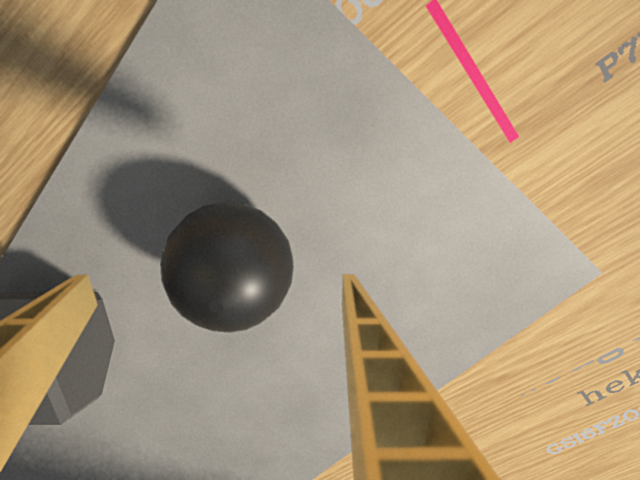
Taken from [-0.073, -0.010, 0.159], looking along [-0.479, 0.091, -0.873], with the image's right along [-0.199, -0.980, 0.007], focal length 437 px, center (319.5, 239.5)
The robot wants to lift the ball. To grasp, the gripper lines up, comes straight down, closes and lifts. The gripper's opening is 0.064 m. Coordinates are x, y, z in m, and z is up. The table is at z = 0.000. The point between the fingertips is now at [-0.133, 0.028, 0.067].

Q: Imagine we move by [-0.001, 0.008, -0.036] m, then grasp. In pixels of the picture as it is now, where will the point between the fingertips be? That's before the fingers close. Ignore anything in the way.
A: [216, 233]

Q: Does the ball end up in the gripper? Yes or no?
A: No

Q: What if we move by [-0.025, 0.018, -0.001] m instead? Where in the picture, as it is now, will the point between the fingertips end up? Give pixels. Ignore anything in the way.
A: [184, 366]

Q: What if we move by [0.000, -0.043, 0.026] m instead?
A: [404, 330]

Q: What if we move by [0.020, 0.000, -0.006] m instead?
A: [197, 211]
